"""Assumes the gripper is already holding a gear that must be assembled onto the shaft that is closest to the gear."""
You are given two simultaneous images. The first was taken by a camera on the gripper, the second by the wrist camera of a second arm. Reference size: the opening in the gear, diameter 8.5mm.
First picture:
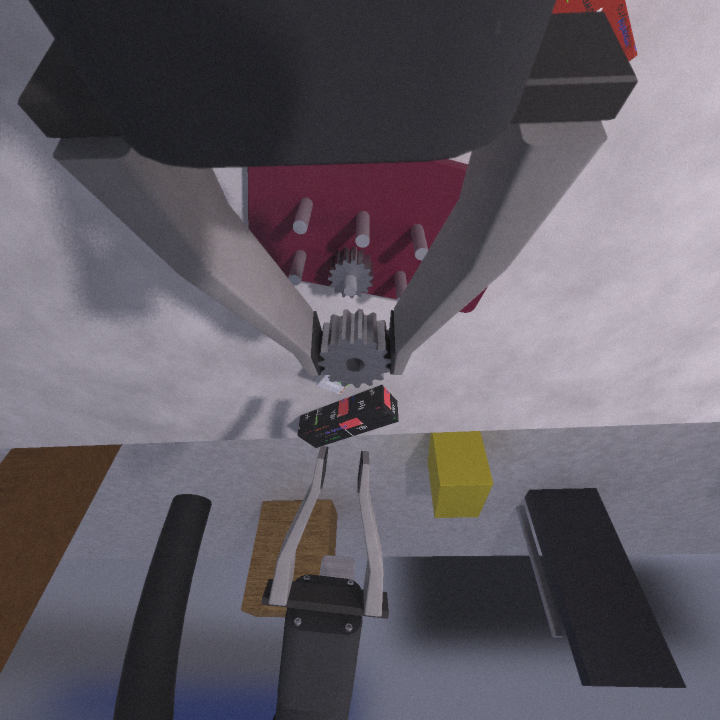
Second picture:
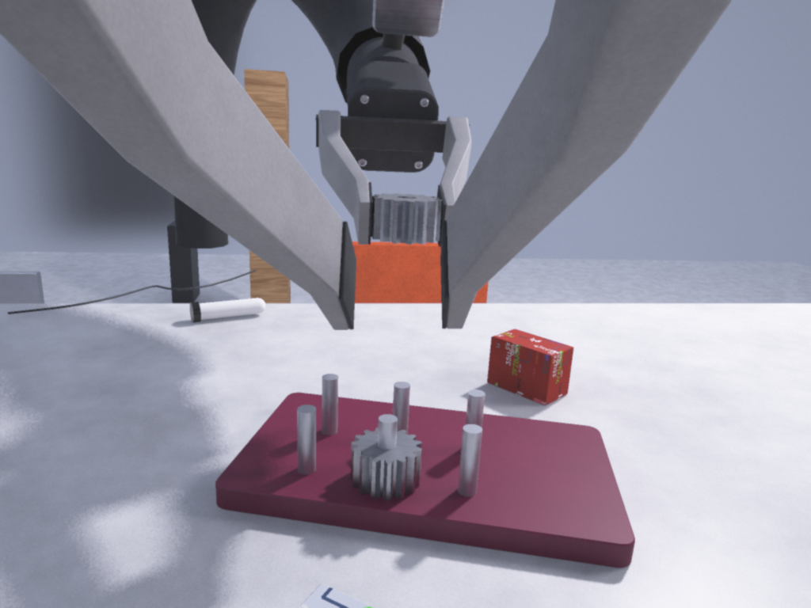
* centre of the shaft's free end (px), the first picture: [362, 241]
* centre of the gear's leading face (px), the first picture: [355, 335]
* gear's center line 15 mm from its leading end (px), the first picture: [354, 359]
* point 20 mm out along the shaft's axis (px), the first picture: [362, 259]
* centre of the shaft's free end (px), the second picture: [402, 384]
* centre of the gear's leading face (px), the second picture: [404, 237]
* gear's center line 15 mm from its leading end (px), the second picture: [406, 203]
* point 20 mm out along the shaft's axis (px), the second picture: [403, 346]
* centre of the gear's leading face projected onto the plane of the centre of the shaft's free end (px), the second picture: [397, 389]
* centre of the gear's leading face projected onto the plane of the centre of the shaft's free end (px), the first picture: [358, 250]

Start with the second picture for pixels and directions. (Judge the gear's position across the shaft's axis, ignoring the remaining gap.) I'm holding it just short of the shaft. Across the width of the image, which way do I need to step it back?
To the right.

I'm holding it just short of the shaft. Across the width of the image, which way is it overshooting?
To the left.

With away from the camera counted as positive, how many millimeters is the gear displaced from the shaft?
-5.8 mm
